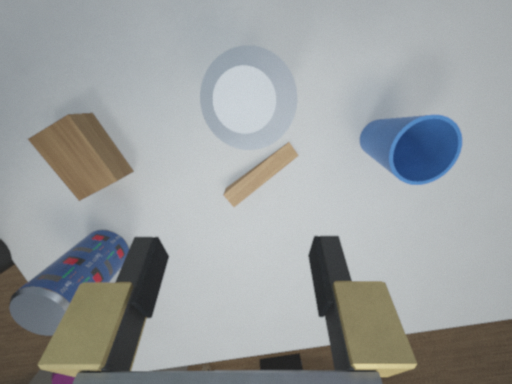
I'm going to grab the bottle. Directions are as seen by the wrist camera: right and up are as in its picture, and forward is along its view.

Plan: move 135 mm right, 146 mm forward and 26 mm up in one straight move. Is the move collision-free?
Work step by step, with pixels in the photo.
Path of the gripper's tip: [237, 246] to [368, 192]
Height above the table: 204 mm to 58 mm
Nothing is in the way.
Answer: Yes.
